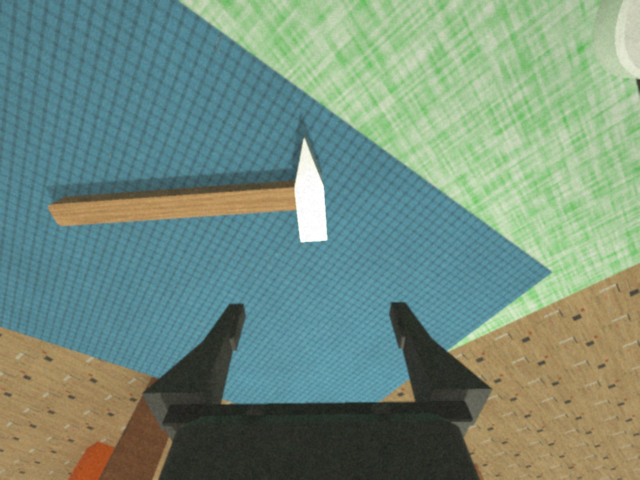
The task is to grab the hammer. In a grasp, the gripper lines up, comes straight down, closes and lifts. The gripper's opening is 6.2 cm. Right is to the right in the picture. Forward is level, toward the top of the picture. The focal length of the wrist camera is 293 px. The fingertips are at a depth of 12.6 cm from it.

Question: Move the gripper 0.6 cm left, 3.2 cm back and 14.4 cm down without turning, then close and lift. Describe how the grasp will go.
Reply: It's held firmly, and lifts cleanly.
